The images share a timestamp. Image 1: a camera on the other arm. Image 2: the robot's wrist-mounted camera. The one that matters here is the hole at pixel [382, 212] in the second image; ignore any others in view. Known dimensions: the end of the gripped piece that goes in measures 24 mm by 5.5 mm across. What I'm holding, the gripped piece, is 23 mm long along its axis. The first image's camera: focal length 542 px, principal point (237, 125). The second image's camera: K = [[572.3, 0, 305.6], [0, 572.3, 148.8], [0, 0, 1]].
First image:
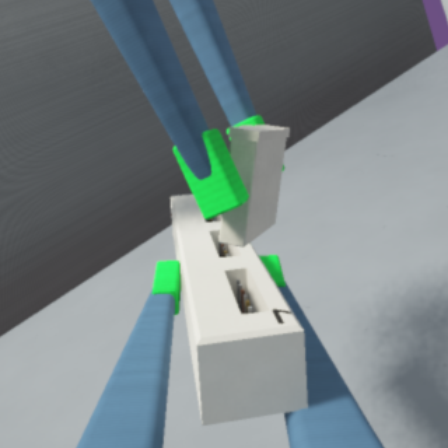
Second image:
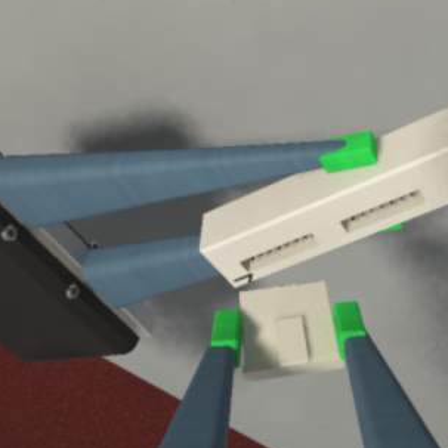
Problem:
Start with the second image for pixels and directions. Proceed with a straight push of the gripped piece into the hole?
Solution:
Not yet. Tilt the gripped piece's tail end 5° to the left and 10° nearer to the camera, pivoting on its leading end. Twist it 28° anticlockwise, as seen from its tail end. Move the gripped piece 30.2 mm to the right and 13.5 mm nearer to the camera. Then slide it straight in.
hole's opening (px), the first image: (223, 242)
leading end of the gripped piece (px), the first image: (249, 232)
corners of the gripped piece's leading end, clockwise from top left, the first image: (217, 242), (253, 220), (275, 224), (244, 248)
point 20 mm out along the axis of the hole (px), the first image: (219, 170)
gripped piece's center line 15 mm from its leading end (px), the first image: (258, 163)
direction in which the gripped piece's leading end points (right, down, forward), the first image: [-0.12, 0.99, 0.06]
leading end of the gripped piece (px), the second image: (282, 290)
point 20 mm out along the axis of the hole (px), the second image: (395, 267)
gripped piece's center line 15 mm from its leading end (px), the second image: (290, 341)
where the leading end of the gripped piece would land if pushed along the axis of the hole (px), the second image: (281, 257)
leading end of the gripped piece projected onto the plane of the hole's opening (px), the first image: (252, 287)
